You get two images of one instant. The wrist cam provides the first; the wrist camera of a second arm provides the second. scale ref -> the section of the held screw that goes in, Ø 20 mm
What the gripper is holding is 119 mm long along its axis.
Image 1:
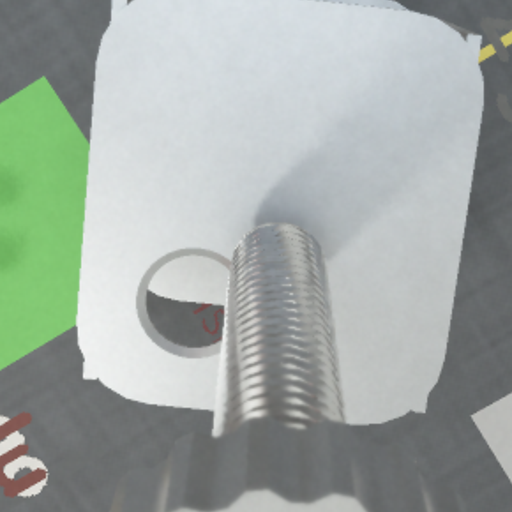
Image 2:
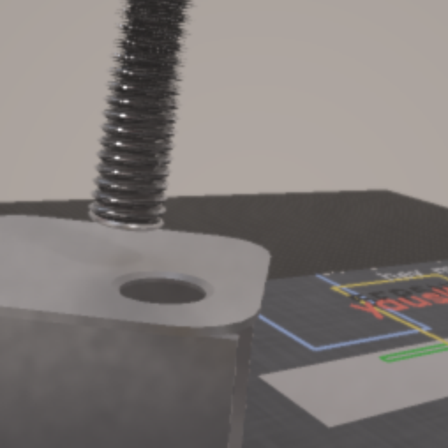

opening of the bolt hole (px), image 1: (193, 303)
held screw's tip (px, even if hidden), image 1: (278, 265)
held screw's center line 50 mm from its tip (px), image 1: (279, 379)
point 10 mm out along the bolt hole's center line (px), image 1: (190, 319)
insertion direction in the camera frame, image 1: [-0.01, -0.21, 0.98]
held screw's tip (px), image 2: (125, 221)
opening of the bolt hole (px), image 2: (163, 286)
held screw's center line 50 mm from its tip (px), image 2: (153, 26)
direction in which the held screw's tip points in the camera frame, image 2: [-0.18, 0.95, 0.26]
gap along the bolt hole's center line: 11.1 mm
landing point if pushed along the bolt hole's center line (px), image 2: (123, 261)
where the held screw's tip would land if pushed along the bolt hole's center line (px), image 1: (277, 250)
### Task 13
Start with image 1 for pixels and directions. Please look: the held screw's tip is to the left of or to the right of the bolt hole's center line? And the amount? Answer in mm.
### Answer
right, 16.9 mm
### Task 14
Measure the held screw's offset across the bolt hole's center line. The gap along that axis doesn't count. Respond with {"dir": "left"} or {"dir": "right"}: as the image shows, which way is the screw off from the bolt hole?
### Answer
{"dir": "right"}
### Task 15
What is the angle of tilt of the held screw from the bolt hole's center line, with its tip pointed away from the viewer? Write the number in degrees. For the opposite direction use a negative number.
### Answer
-5
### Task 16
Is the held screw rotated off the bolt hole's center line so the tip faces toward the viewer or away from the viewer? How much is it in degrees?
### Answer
toward, 5°
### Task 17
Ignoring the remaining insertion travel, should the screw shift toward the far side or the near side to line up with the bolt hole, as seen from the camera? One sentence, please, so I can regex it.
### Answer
It should shift toward the far side.
